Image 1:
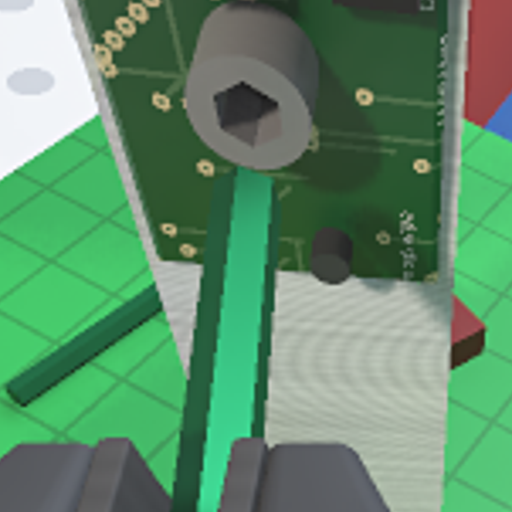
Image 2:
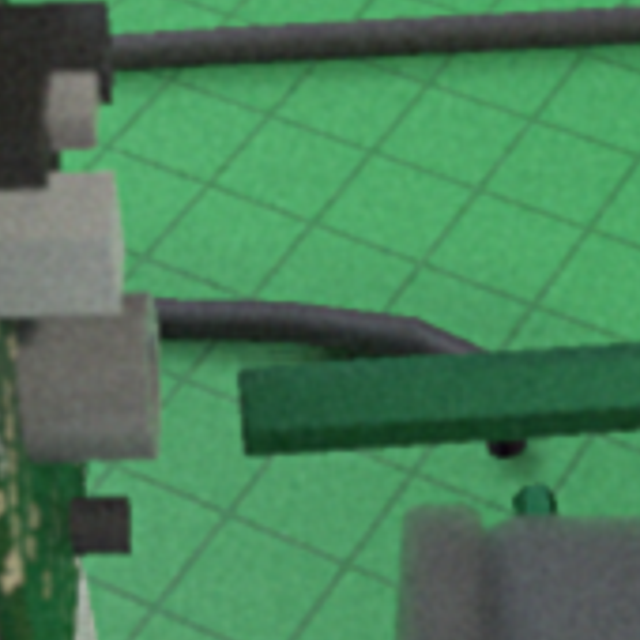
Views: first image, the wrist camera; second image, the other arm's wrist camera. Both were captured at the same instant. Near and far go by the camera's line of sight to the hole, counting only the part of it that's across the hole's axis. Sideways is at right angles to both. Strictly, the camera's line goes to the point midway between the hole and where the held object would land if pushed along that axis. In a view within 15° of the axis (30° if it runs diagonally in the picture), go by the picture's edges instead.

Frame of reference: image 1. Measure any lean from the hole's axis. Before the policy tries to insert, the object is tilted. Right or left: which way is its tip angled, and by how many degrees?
Left, 3 degrees
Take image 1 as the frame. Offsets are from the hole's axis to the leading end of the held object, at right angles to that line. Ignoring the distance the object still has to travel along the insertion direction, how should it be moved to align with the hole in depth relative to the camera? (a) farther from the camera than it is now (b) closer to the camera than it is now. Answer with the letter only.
b
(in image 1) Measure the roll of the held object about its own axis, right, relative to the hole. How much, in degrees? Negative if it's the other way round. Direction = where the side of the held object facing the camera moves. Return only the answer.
-8
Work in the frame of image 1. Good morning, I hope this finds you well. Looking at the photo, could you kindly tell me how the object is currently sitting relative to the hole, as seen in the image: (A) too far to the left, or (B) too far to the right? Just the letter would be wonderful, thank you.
B
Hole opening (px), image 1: (248, 115)
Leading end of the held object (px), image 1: (248, 192)
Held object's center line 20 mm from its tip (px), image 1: (231, 360)
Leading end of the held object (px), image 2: (240, 413)
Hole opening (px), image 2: (153, 376)
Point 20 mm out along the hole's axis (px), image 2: (457, 369)
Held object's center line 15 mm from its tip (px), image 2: (461, 398)
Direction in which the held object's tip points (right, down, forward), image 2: [-1.00, 0.07, -0.01]
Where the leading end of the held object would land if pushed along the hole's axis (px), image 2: (158, 415)
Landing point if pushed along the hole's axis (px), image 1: (256, 152)
